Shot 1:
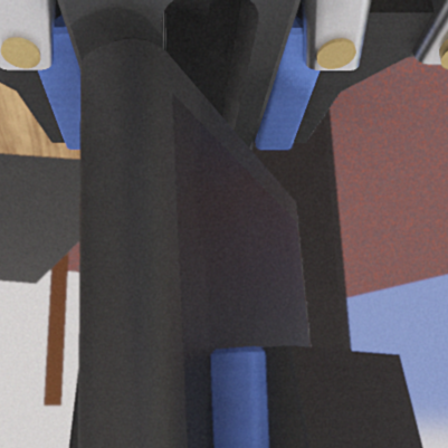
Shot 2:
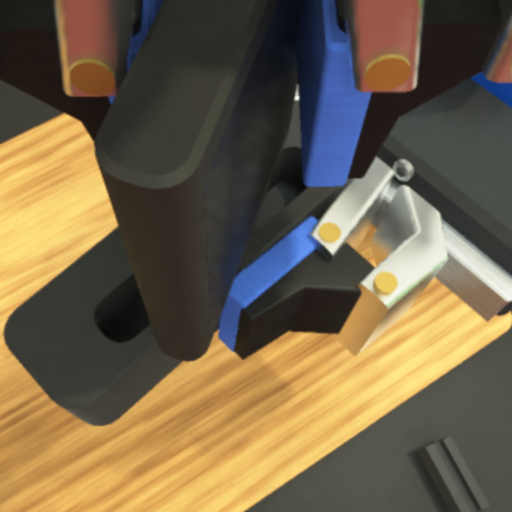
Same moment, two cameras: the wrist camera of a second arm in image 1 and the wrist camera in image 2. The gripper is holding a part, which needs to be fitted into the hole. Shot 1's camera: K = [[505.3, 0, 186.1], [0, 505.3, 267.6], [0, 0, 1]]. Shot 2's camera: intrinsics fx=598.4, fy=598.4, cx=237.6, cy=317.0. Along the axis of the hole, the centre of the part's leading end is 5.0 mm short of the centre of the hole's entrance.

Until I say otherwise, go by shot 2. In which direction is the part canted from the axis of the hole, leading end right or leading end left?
Left
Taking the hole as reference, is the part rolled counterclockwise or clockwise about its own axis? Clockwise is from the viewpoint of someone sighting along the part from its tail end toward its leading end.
Counterclockwise
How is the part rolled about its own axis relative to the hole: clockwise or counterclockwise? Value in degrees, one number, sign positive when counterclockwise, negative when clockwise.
27.9
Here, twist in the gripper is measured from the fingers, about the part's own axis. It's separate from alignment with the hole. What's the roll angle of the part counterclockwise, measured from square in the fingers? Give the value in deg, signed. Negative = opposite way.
-19.3
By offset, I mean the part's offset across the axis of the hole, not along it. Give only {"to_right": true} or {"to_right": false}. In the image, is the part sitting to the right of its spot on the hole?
{"to_right": true}
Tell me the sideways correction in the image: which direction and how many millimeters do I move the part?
Left, 3.4 mm
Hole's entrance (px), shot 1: (200, 128)
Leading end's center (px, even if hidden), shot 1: (218, 151)
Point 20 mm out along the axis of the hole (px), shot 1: (202, 255)
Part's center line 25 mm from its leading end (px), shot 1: (229, 321)
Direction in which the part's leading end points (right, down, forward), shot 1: [-0.04, -0.97, 0.25]
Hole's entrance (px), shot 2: (211, 239)
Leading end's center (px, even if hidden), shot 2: (227, 226)
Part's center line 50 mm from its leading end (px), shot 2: (233, 15)
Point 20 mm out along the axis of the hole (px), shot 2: (203, 184)
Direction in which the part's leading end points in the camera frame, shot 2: [-0.03, 0.34, 0.94]
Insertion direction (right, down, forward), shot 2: [0.03, 0.33, 0.94]
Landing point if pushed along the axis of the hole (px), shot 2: (228, 238)
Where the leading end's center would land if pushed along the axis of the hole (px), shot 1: (217, 120)
